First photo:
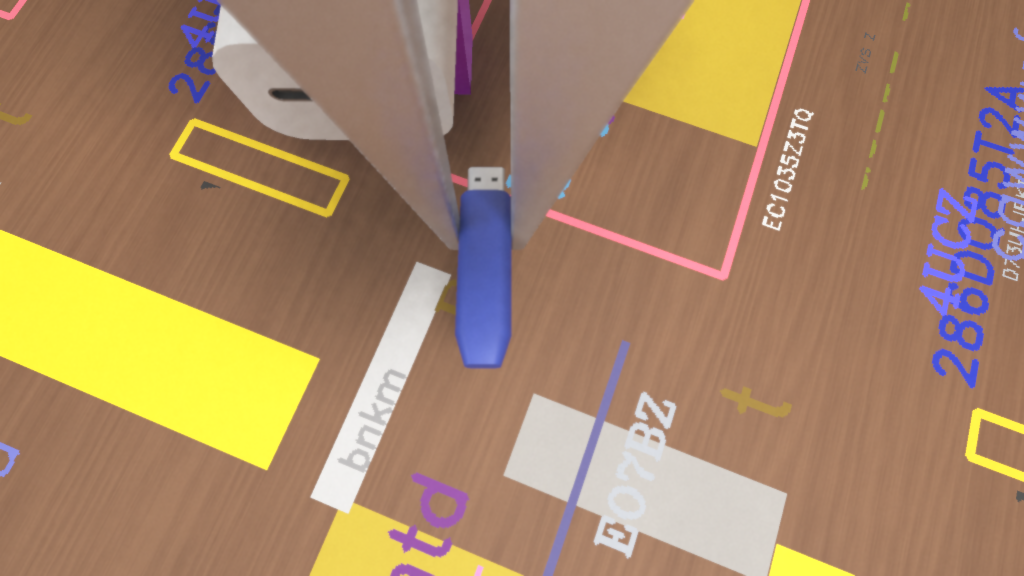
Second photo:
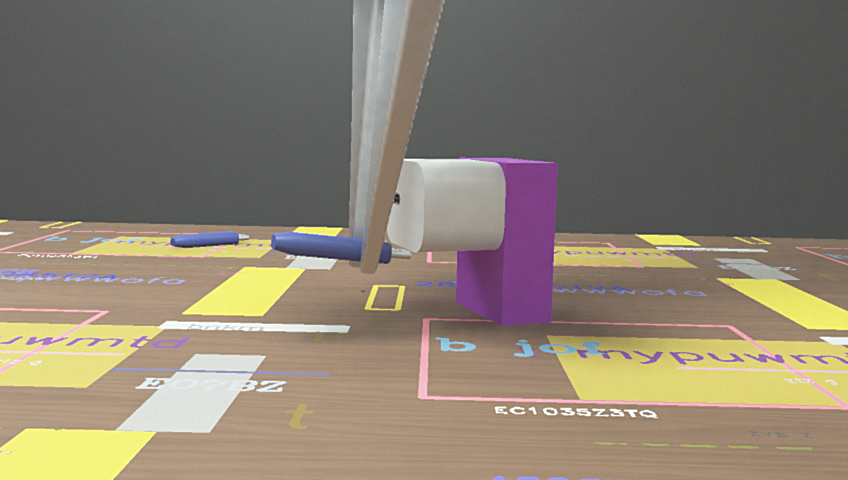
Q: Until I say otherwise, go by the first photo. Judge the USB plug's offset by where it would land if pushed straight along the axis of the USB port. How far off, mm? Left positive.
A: -39.5 mm
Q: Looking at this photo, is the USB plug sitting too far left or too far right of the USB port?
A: It's sitting too far right.
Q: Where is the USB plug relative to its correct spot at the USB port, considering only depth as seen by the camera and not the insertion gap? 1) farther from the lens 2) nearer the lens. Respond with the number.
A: 1
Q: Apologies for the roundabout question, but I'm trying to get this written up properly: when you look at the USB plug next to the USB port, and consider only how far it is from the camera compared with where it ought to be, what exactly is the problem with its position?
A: It's too far from the camera
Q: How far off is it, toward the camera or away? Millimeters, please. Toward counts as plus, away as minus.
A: -5.3 mm
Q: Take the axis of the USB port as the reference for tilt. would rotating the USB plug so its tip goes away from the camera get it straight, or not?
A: no
